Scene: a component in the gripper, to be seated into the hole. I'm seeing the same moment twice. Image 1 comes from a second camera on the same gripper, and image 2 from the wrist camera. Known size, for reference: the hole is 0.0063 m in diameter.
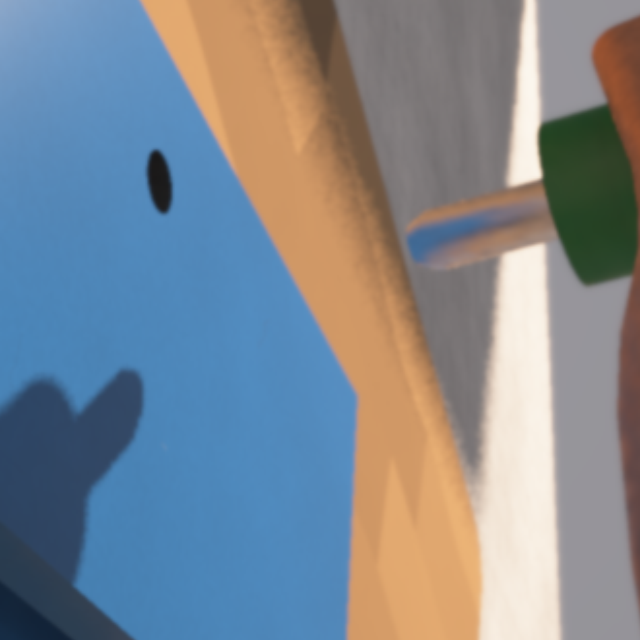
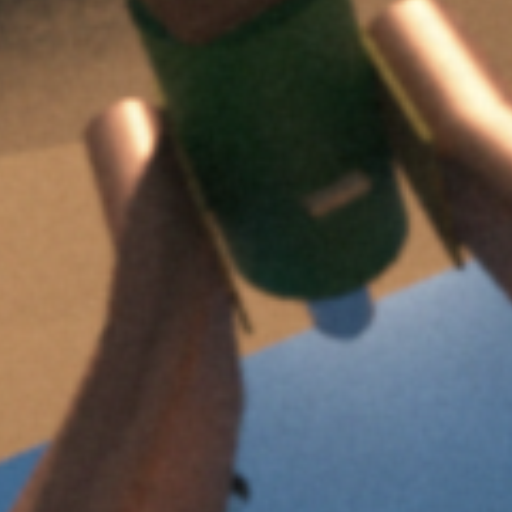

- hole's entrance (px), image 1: [159, 181]
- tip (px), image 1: [414, 245]
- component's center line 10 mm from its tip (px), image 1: [513, 218]
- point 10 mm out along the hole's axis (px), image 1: [260, 167]
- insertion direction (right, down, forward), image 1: [-0.94, 0.12, 0.33]
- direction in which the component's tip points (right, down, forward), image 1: [-0.87, 0.26, 0.42]
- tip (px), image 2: [346, 324]
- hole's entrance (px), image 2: [219, 491]
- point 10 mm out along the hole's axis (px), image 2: [213, 441]
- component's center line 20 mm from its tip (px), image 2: [303, 197]
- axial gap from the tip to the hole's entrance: 20.9 mm
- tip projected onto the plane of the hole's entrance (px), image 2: [346, 439]
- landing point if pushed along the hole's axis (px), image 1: [213, 269]

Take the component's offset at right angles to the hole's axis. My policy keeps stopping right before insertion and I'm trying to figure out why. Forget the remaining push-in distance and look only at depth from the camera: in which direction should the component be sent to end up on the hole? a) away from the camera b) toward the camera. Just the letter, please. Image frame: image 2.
b

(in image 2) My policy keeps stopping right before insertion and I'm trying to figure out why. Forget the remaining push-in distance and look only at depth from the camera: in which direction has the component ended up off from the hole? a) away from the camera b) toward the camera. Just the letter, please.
a

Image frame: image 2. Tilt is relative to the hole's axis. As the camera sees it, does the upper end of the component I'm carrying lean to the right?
No

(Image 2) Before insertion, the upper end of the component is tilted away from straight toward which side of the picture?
Left

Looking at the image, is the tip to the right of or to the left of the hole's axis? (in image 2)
right

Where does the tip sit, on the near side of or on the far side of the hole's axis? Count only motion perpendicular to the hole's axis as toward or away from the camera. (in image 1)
far side

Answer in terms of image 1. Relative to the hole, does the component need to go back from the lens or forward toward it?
Forward toward the lens, 11.5 mm.

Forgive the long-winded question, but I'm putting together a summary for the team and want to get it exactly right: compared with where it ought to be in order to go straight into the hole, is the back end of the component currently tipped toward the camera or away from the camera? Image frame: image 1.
Toward

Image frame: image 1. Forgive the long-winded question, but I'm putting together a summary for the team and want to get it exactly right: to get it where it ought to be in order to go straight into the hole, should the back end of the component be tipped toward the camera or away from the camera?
Away
